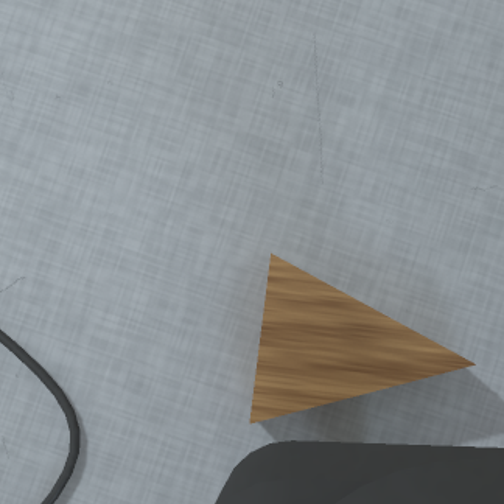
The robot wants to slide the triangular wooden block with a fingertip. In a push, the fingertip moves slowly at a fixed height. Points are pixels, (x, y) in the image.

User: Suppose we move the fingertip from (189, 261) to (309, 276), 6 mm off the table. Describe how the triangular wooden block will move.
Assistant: It slides, and turns clockwise by about 30° (seen from above).
